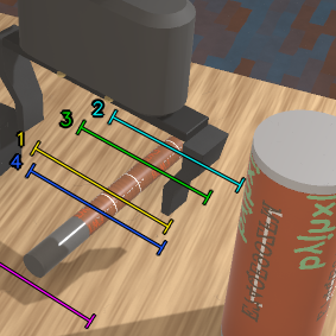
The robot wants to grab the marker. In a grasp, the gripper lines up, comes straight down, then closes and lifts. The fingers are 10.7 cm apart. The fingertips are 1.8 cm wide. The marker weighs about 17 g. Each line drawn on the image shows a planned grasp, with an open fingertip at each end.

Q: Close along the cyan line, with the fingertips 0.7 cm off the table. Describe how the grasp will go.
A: It's held firmly, and lifts cleanly.
